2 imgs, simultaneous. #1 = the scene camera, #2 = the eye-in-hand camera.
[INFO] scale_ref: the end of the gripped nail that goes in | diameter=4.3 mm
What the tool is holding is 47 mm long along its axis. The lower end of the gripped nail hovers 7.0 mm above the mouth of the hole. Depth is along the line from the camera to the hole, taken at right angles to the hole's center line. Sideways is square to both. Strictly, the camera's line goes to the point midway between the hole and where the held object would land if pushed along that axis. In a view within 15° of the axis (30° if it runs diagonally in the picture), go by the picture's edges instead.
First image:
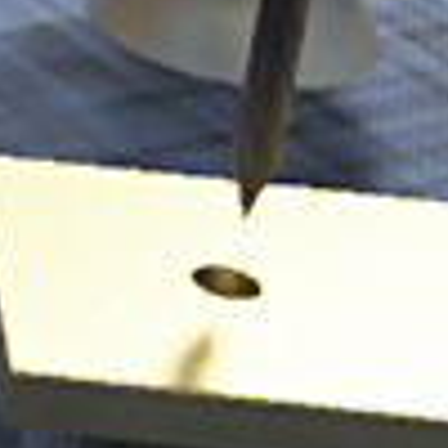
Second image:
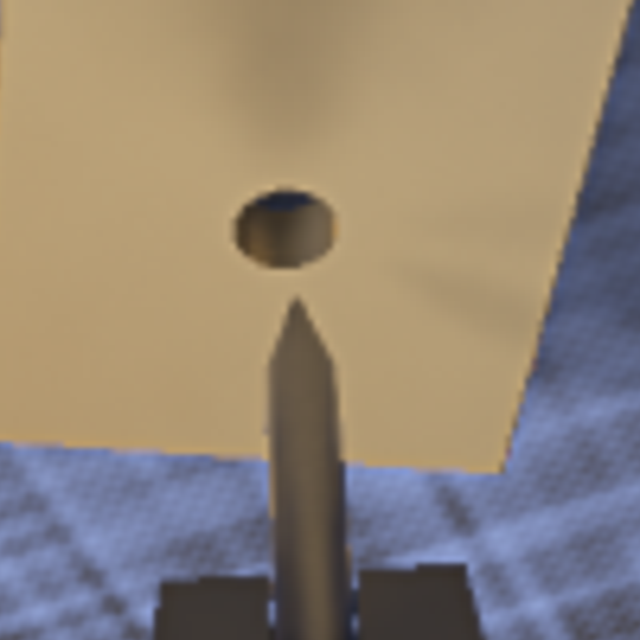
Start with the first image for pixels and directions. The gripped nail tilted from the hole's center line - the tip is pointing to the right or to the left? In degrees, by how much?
0°
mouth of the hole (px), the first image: (226, 282)
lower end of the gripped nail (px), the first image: (244, 220)
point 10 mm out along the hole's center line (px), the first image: (243, 188)
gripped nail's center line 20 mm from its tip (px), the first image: (280, 26)
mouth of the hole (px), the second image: (285, 230)
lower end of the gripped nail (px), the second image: (296, 300)
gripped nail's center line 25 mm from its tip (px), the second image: (315, 620)
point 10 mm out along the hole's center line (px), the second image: (291, 338)
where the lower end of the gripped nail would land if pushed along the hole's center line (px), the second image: (292, 225)
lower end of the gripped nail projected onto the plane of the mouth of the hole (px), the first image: (231, 285)

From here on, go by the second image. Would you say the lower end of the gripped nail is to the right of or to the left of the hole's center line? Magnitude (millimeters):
right, 0.5 mm
